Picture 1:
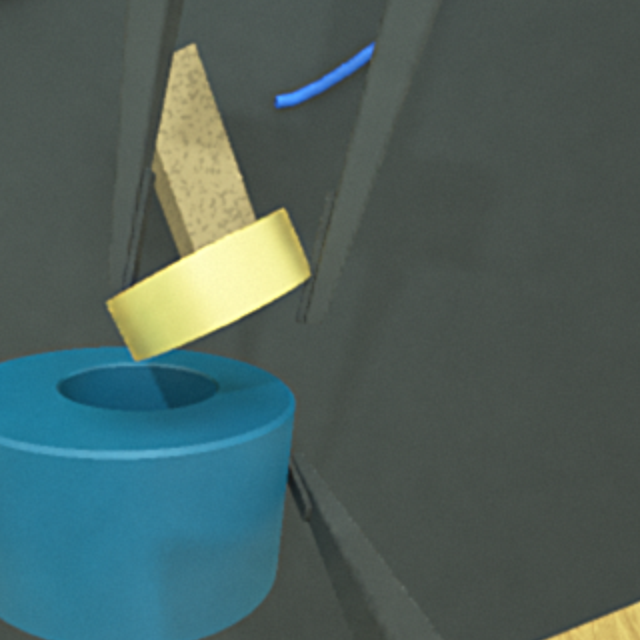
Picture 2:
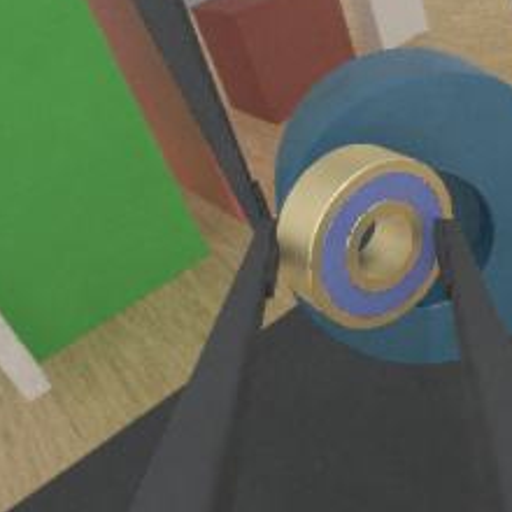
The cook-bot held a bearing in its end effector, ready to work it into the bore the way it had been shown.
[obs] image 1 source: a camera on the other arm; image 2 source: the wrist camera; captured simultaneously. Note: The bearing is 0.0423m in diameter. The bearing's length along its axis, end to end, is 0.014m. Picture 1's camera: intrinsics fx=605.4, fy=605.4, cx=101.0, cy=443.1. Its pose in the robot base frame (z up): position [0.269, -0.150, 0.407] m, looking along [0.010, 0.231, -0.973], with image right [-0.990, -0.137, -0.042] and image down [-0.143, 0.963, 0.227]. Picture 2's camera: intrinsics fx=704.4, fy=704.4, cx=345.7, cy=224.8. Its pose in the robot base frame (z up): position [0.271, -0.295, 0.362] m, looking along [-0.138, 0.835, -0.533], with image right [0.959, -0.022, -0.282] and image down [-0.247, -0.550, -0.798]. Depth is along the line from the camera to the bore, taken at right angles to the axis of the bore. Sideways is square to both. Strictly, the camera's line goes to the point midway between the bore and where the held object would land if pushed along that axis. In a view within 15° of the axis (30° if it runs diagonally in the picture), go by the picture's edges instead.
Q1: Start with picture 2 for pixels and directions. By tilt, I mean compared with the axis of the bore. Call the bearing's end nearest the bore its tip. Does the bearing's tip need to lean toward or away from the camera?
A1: It needs to lean away from the camera.

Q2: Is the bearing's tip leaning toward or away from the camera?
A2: It's leaning toward the camera.

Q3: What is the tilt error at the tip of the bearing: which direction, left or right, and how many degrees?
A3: Left, 26°

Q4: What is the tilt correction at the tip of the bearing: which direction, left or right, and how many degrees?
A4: Right, 26°

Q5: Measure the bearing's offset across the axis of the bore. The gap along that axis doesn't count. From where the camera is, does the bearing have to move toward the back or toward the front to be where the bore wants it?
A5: back

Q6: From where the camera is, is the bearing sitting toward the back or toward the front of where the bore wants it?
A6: front
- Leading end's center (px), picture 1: (219, 317)
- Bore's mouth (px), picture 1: (137, 383)
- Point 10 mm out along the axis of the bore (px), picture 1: (137, 347)
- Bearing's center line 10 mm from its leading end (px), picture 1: (200, 275)
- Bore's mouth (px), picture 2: (422, 243)
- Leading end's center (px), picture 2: (350, 227)
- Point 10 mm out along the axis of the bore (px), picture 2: (430, 257)
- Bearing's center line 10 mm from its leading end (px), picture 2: (374, 240)
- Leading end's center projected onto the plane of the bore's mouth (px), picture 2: (341, 197)
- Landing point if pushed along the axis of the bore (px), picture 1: (213, 410)
